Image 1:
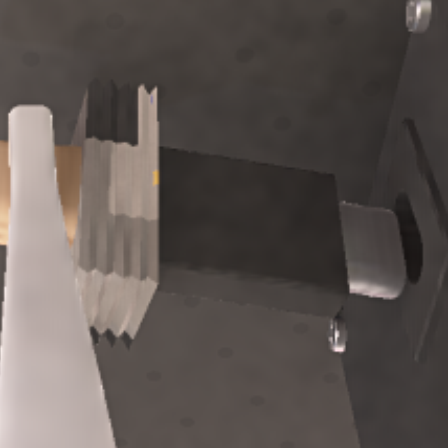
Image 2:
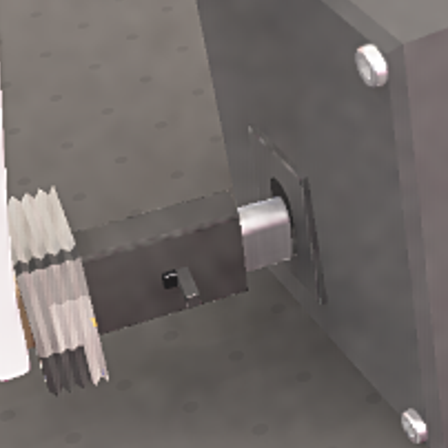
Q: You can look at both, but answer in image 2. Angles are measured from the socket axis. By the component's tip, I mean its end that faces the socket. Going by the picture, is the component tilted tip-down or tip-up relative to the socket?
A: tip-down

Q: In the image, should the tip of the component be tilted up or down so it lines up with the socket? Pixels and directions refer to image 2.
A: up

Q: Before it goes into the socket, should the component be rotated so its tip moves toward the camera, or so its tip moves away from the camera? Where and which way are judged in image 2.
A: It should be rotated so its tip moves away from the camera.

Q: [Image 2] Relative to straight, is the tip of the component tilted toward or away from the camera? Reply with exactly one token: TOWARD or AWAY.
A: TOWARD

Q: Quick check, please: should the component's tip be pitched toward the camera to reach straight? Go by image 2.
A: No

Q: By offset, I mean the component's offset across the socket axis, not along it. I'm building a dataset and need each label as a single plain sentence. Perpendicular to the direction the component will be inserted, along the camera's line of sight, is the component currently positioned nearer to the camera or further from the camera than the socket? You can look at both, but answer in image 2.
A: It is positioned nearer to the camera.

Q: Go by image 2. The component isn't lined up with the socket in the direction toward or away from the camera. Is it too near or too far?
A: Too near

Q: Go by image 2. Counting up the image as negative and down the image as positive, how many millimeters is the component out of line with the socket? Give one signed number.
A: +2.1 mm

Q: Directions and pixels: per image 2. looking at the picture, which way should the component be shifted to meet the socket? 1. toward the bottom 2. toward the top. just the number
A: 2
